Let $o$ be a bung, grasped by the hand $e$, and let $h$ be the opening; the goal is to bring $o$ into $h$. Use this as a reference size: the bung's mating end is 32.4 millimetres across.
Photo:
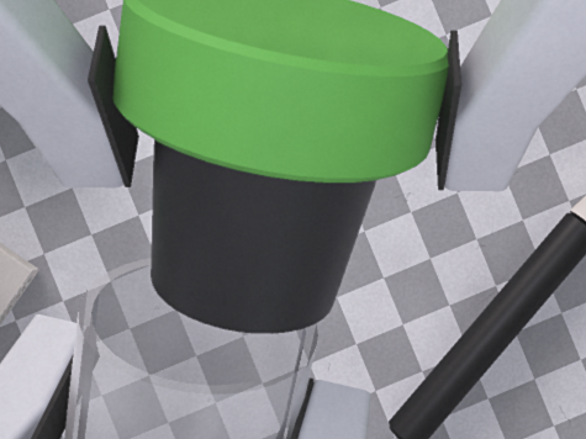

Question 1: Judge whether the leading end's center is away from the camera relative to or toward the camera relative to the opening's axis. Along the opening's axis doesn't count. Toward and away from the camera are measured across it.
Toward

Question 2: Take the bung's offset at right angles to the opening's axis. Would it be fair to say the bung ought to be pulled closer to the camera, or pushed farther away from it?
pushed

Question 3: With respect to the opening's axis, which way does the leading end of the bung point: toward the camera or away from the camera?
Toward

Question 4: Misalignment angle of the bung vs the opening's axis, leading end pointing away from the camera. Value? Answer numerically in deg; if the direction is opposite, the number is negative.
-3

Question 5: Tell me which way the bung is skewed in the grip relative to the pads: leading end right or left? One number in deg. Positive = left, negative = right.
11
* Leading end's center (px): [244, 283]
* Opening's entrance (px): [201, 317]
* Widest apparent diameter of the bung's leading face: 184 px
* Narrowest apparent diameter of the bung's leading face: 88 px
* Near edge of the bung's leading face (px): [237, 331]
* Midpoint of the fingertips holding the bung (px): [286, 163]
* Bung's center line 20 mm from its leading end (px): [266, 163]
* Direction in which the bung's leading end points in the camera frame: [-0.21, 0.92, 0.34]
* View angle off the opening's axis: 56°

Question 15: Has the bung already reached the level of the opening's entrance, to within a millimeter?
No
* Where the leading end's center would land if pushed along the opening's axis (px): [235, 328]
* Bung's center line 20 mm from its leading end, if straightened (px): [266, 166]
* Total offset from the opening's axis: 5.7 mm
